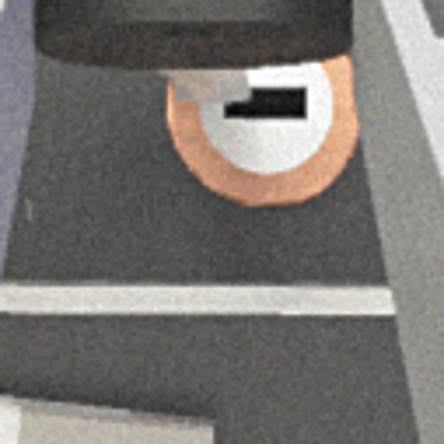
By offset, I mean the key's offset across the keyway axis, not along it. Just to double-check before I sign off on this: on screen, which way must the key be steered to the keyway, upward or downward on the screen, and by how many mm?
Downward, 1.3 mm
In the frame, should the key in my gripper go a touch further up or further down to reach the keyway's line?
down
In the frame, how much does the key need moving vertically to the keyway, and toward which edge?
1.3 mm, toward the bottom edge
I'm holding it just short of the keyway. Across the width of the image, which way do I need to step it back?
To the right.
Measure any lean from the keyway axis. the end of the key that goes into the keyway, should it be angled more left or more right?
left
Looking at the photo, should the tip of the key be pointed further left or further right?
It should be pointed further left.
